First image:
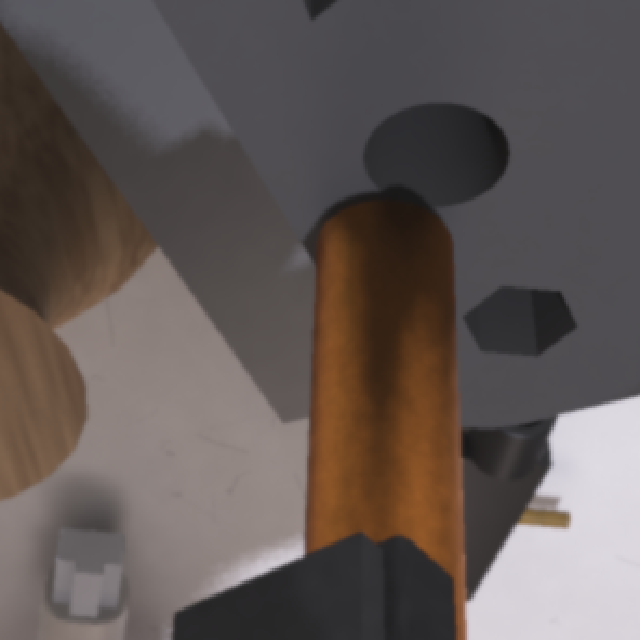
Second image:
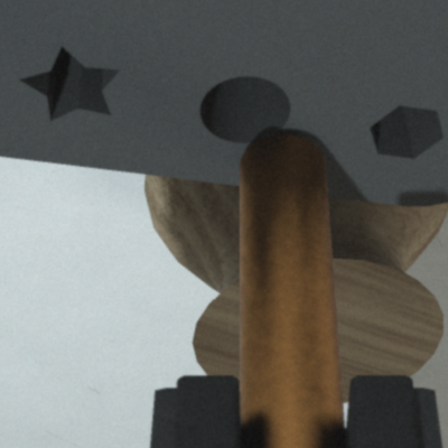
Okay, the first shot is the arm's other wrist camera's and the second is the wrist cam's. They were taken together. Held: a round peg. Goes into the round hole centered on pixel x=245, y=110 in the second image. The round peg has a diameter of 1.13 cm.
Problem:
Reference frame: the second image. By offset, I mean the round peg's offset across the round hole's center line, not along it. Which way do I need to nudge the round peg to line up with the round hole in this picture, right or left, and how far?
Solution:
Left, 4.3 mm
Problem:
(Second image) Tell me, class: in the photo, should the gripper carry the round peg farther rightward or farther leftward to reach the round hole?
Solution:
It should carry it farther leftward.
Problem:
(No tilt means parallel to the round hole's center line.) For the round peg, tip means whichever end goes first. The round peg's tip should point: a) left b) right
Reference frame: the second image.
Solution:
a
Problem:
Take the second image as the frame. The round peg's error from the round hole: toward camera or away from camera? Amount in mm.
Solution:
Away from camera, 8.5 mm.
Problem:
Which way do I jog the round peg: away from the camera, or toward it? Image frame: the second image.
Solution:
toward
